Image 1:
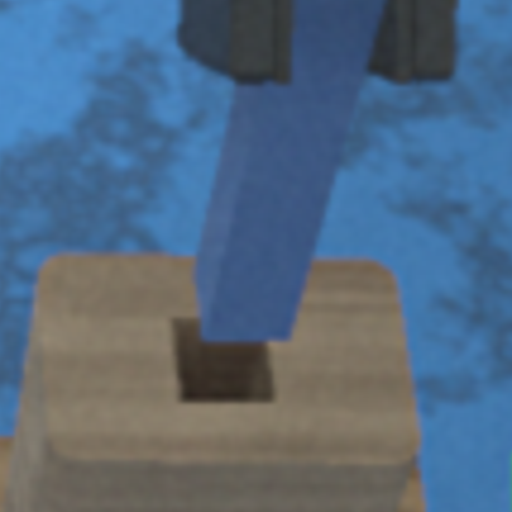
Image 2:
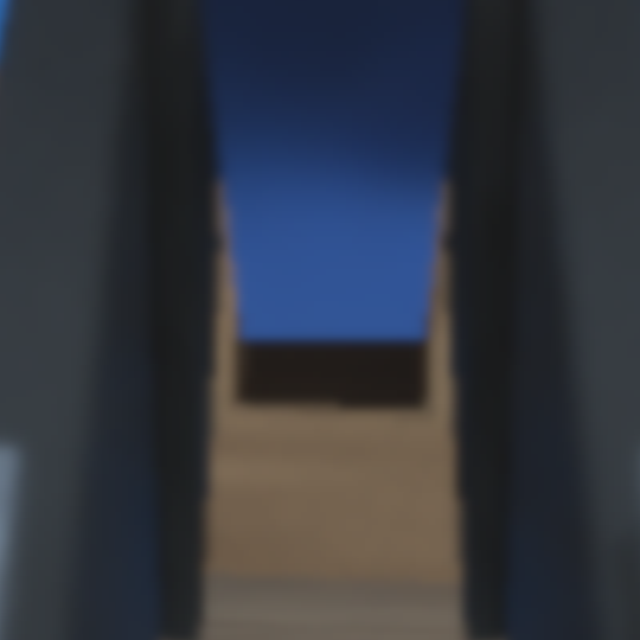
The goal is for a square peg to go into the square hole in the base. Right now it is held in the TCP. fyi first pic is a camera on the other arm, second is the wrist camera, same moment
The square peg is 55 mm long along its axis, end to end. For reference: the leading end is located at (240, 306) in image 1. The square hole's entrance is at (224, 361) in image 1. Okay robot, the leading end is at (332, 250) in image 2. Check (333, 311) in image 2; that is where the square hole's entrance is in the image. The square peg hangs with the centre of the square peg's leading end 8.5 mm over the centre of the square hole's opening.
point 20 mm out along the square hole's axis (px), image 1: (261, 212)
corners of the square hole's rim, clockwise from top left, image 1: (173, 321), (267, 323), (276, 401), (180, 399)
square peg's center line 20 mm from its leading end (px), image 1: (280, 149)
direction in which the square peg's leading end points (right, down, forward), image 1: [-0.07, 0.60, 0.80]
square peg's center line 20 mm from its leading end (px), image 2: (332, 118)
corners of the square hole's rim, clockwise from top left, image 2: (240, 214), (432, 220), (427, 409), (232, 402)
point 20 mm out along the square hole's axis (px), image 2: (333, 196)
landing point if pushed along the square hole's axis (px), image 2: (332, 296)
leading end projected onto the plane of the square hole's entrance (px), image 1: (225, 367)
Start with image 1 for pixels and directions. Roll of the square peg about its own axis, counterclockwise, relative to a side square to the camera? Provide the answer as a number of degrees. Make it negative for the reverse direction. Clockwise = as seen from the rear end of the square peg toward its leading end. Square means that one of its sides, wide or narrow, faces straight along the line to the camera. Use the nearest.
18
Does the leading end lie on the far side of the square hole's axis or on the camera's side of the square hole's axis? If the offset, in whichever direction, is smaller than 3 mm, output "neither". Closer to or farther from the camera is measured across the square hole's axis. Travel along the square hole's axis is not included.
neither
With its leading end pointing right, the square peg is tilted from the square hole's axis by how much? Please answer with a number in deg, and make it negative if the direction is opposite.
0
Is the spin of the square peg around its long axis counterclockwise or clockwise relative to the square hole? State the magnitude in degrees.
2° counterclockwise
